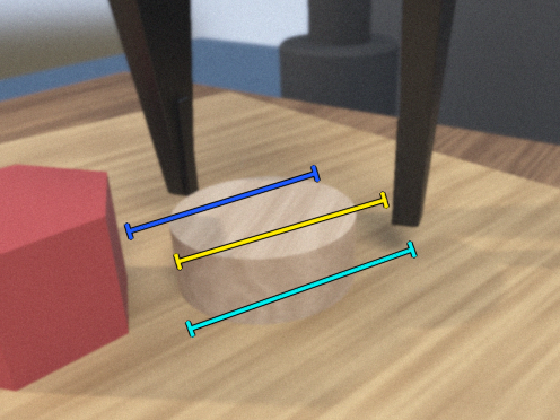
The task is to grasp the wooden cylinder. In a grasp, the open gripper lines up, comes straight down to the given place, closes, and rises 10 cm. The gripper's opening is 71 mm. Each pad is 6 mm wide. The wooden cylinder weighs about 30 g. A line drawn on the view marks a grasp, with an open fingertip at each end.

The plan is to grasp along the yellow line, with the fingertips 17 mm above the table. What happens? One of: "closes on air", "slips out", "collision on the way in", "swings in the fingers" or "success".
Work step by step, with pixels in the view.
Open fingertips: (177, 261) and (384, 200)
Way in: clear.
The fingers overlap it by 4 mm from their tips.
Width at the pads: 54 mm
Once gripped, the pads press on it about 10° from head-on.
Weight: about 30 g
Center of mass: (265, 242), 6 mm horizontally from the middle of where it's gripped
The pads can hold that.
Answer: success
